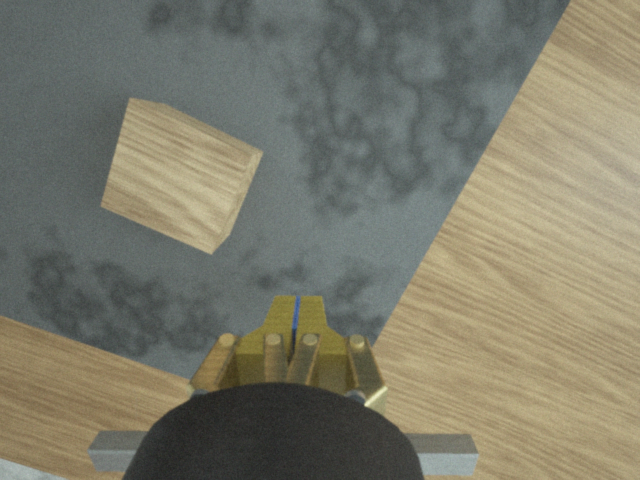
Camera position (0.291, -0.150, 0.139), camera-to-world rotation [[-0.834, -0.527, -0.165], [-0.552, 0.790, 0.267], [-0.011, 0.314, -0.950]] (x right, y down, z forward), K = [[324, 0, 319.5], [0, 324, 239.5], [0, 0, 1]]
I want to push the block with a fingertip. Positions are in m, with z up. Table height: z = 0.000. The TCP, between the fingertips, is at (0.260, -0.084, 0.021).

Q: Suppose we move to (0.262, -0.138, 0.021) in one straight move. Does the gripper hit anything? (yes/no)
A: no

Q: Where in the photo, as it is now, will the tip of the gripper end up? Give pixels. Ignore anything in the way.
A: (373, 205)

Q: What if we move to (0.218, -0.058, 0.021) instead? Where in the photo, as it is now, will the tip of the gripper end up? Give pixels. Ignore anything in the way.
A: (345, 400)
